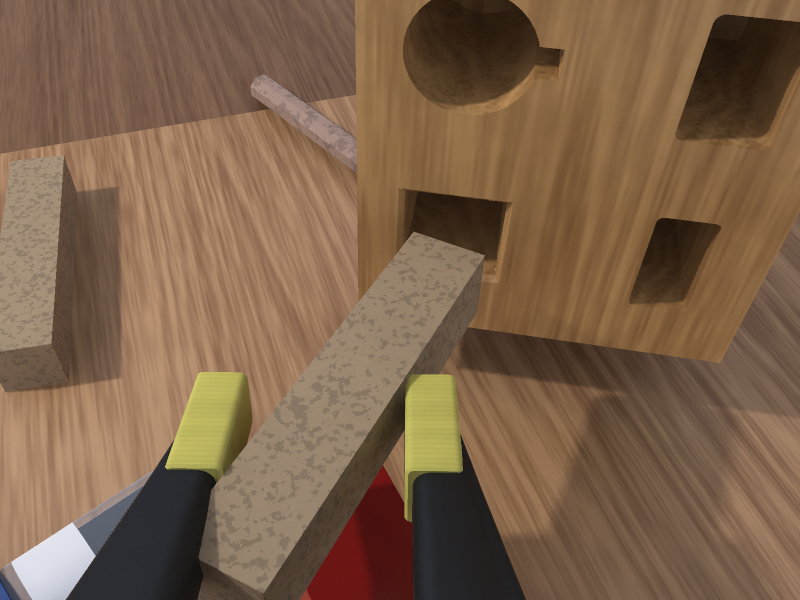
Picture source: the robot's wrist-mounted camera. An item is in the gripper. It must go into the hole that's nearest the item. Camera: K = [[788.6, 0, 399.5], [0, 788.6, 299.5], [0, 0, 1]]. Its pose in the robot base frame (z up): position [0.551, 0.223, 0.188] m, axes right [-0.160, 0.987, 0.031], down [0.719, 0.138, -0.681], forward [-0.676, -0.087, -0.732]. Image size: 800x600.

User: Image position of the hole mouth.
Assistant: [451, 237]
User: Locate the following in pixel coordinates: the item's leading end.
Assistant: [446, 272]
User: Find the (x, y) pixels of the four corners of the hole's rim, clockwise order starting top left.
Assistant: [404, 193], [506, 206], [494, 279], [401, 266]
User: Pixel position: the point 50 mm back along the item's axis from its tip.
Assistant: [339, 426]
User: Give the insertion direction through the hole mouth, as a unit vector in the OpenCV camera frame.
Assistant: [0.16, -0.72, 0.68]
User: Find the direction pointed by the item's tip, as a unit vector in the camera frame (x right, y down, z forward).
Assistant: [0.45, -0.61, 0.65]
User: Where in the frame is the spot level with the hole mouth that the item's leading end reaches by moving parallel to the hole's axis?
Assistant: [451, 240]
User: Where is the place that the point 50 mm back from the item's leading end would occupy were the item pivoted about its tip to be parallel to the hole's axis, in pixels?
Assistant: [414, 455]
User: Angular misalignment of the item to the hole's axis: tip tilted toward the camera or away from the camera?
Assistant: away
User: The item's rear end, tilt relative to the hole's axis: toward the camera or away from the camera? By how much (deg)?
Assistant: toward, 1.8°
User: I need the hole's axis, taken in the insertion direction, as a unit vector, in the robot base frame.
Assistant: [-1.00, 0.00, 0.00]
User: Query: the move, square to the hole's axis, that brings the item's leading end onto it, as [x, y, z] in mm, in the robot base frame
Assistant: [0.0, -0.2, 0.9]
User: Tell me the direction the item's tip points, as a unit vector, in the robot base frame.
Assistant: [-0.95, 0.30, -0.04]
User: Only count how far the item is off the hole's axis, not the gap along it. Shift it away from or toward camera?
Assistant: Toward
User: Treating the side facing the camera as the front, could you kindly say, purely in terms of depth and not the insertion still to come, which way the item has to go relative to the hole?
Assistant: Toward the front
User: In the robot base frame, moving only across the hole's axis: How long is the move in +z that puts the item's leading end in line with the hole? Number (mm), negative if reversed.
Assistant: 1
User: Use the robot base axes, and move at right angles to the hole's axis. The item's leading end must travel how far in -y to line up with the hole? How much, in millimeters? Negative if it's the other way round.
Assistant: 0
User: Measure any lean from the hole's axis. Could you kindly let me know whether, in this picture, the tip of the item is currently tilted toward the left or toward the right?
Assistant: The tip is tilted toward the right.
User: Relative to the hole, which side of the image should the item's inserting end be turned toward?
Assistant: Left
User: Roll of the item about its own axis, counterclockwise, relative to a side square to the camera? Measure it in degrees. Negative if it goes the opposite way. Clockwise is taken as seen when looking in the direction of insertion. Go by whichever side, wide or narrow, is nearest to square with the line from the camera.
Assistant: 21.6
